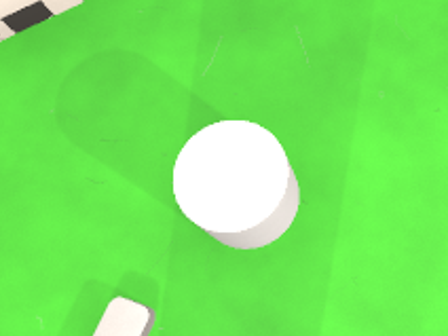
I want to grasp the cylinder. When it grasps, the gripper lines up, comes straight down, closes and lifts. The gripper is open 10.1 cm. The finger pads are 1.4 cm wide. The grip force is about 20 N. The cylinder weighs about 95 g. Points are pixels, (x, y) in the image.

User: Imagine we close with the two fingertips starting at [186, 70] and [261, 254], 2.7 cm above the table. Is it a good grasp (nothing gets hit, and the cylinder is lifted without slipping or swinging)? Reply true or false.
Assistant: true
